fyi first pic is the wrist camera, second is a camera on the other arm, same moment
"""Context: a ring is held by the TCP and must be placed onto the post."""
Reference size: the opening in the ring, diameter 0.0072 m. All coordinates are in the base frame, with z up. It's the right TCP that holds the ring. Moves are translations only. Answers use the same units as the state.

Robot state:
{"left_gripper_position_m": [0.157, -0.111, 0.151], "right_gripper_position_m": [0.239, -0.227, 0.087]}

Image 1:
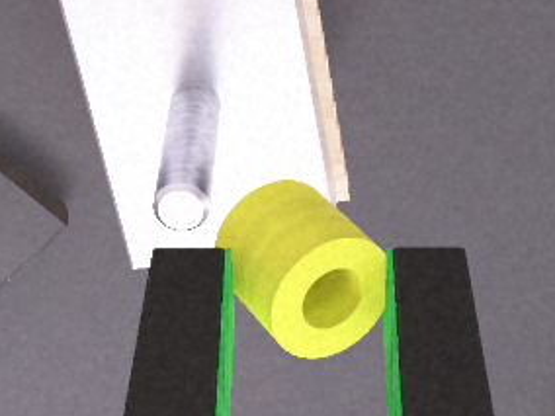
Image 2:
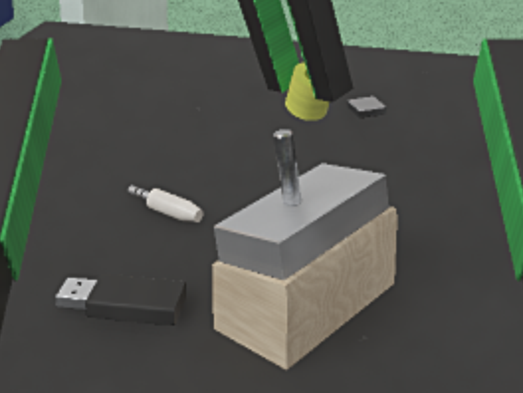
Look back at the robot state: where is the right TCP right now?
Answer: [0.239, -0.227, 0.087]

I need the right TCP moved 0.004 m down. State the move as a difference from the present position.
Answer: [0.000, 0.000, -0.004]
